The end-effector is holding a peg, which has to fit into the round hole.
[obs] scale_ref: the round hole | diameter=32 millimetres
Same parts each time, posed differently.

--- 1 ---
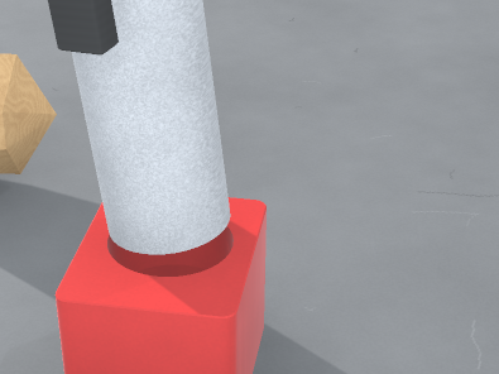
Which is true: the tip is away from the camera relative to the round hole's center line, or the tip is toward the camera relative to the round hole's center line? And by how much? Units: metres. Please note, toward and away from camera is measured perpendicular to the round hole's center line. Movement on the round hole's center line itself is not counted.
Away, 0.0033 m
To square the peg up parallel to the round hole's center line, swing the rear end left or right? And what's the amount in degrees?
Right, 6 degrees

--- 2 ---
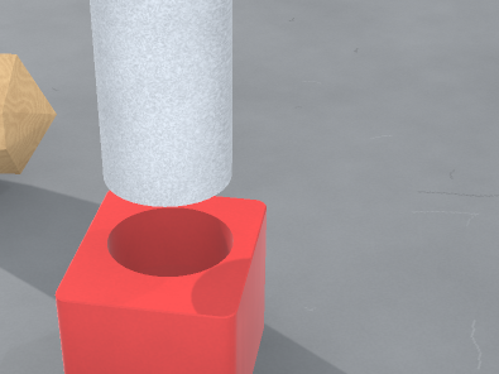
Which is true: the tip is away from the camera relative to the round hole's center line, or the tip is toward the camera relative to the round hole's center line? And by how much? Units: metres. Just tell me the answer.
0.0000 m
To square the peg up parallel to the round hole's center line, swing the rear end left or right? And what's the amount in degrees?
0 degrees

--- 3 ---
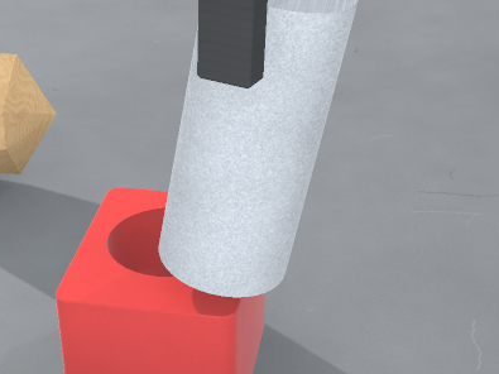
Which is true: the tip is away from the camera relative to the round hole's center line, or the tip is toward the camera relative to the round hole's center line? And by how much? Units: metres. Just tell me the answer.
Toward, 0.0146 m
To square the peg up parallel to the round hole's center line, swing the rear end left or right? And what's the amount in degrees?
Left, 10 degrees

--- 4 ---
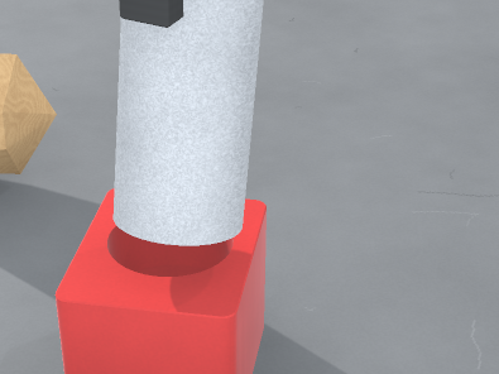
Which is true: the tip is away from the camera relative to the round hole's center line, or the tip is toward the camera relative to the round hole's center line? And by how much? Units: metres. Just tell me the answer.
Toward, 0.0089 m
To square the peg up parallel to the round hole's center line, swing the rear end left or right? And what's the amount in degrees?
Left, 5 degrees

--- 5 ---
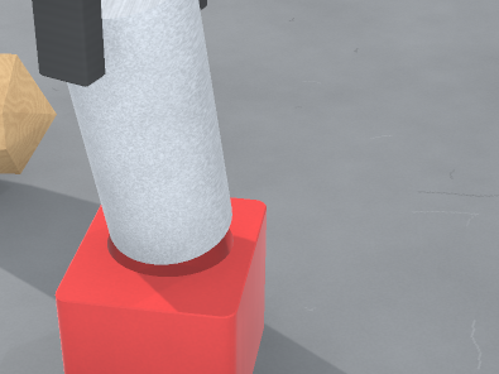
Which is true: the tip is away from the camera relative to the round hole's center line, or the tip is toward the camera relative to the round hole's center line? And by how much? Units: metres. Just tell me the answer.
0.0000 m
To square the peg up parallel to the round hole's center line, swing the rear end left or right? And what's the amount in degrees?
Right, 7 degrees

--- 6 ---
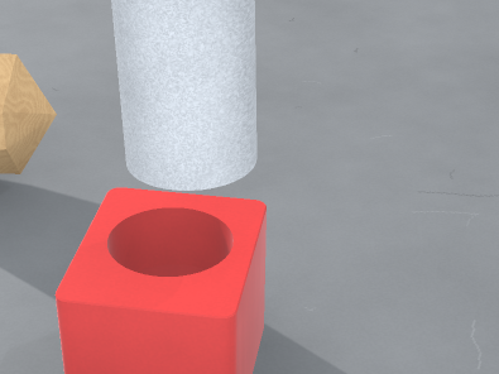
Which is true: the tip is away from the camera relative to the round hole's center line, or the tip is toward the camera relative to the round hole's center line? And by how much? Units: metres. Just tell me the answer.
Toward, 0.0028 m
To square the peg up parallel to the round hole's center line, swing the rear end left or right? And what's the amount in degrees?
Right, 1 degree

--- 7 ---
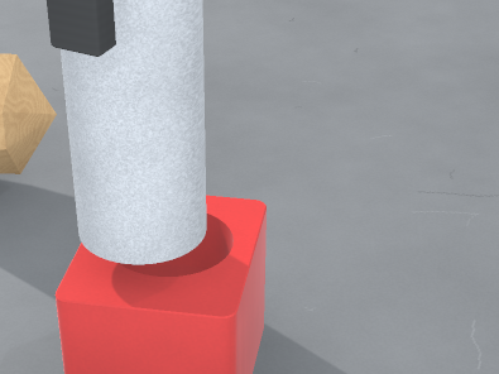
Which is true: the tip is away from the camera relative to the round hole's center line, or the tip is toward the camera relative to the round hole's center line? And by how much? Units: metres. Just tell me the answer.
Toward, 0.0059 m
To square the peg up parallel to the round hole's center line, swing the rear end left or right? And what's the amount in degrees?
0 degrees

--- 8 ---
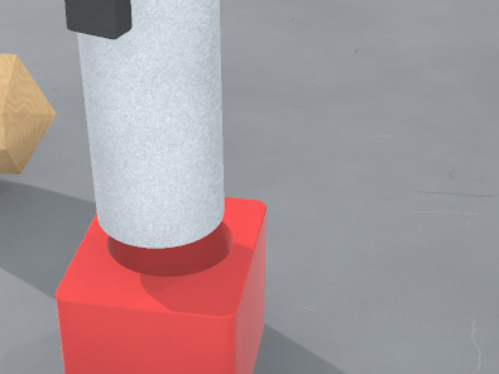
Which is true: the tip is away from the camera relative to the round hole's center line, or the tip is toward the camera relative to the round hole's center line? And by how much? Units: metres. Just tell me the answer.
Toward, 0.0024 m
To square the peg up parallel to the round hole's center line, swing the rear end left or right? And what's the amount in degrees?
Right, 1 degree
